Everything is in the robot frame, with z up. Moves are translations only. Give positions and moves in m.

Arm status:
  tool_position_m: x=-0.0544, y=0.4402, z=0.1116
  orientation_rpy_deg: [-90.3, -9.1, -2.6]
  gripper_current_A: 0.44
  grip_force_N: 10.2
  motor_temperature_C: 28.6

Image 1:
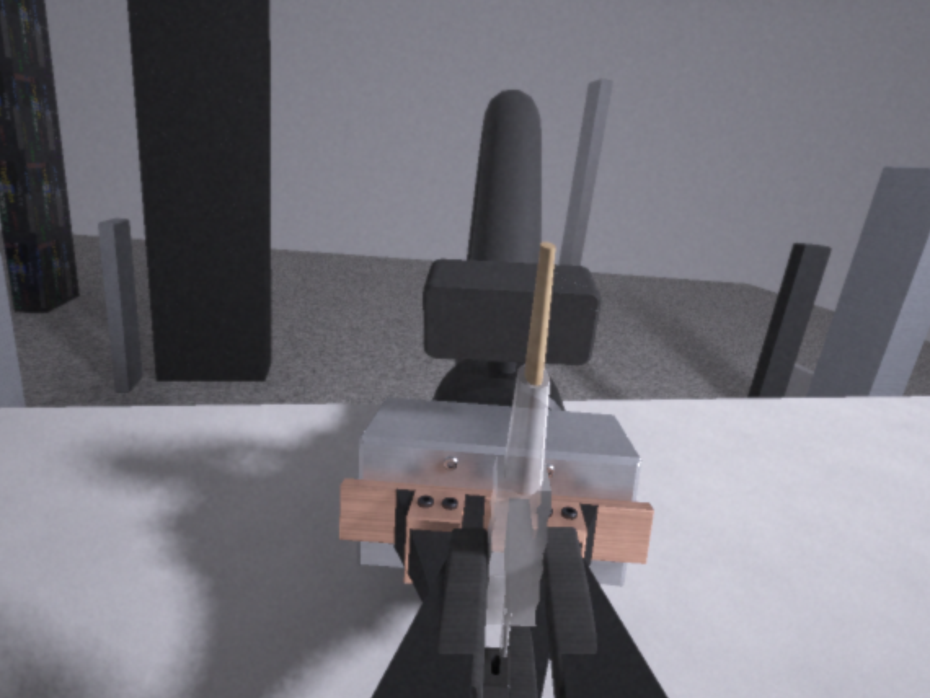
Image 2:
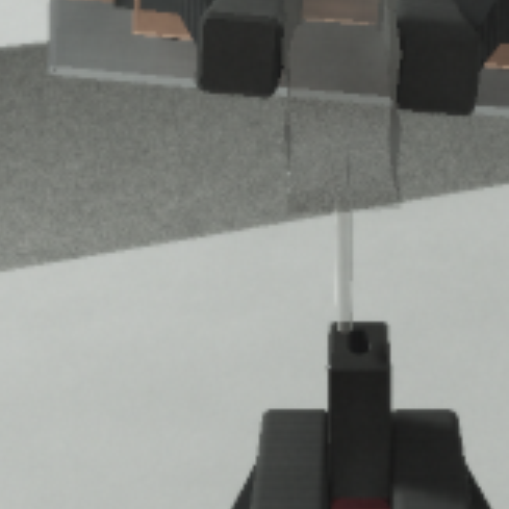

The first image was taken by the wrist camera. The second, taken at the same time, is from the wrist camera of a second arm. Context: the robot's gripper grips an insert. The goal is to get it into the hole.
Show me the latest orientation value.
[-90.3, -9.1, -2.6]
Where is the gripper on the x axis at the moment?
-0.0544
